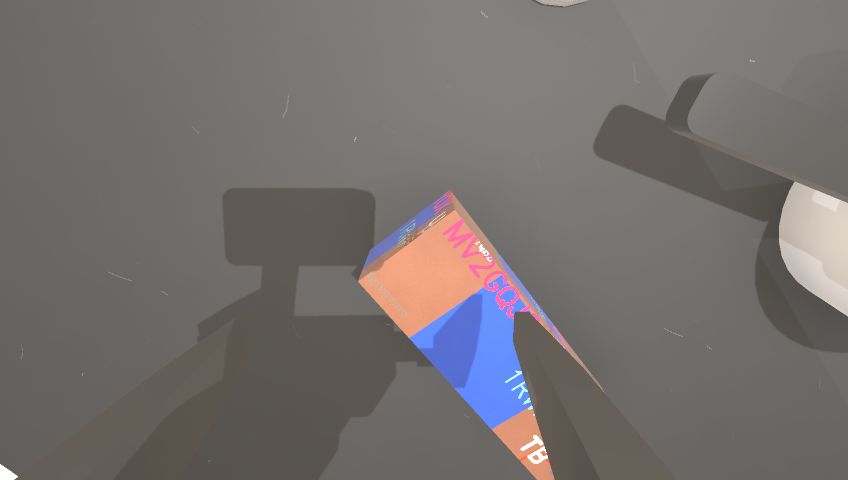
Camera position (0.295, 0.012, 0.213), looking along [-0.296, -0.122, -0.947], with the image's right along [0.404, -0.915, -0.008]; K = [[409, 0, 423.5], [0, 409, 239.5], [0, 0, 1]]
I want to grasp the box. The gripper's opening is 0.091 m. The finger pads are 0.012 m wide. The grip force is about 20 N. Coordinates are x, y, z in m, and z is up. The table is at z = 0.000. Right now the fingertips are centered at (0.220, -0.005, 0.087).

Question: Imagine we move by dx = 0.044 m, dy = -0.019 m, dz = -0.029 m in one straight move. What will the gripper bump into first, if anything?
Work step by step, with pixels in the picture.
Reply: Path of the gripper's tip: (383, 328) to (477, 217)
Height above the table: 0.087 m to 0.059 m
Nothing is in the way.
Answer: Nothing
